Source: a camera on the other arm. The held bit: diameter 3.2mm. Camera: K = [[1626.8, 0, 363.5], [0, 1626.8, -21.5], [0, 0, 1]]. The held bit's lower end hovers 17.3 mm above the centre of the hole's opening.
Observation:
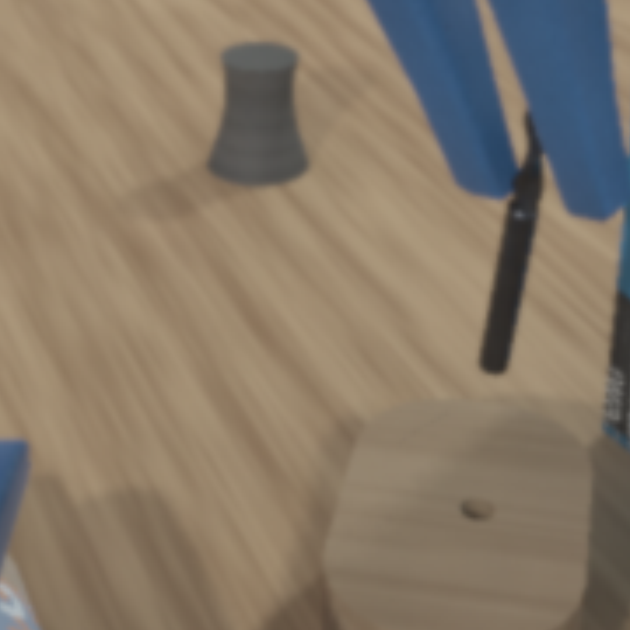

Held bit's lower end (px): (492, 366)
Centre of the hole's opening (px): (477, 509)
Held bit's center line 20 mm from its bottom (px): (521, 218)
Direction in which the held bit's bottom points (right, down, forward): [-0.09, 0.83, 0.54]
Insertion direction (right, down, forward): [-0.04, 0.94, 0.33]
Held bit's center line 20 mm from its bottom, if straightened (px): (505, 190)
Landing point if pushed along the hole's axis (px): (482, 507)

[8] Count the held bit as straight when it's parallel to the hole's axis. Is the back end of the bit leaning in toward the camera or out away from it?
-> toward

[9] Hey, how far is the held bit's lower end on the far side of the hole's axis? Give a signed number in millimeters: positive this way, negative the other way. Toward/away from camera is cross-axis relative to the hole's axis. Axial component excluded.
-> 0.4

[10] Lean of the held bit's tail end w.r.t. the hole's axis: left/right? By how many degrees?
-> 4.8° right

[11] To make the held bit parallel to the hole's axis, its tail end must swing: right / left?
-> Left

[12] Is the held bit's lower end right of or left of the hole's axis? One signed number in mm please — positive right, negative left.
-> 0.5
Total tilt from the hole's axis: 14.4°
